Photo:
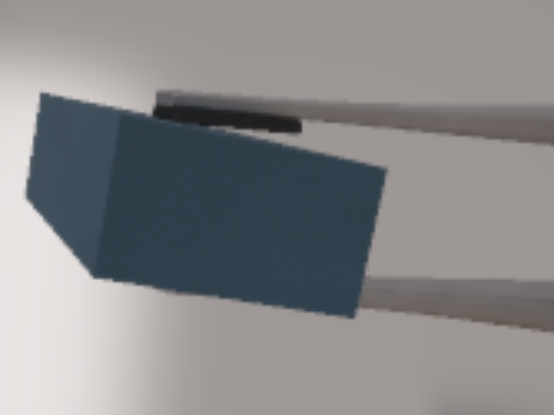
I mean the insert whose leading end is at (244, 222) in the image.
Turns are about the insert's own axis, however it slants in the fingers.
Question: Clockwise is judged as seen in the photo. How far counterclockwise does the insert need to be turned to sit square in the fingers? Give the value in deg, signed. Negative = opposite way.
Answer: 6
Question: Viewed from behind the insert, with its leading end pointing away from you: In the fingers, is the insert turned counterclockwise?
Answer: yes
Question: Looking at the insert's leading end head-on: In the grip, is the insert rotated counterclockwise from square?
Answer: no
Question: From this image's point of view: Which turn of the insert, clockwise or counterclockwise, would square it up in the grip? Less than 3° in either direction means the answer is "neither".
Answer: counterclockwise
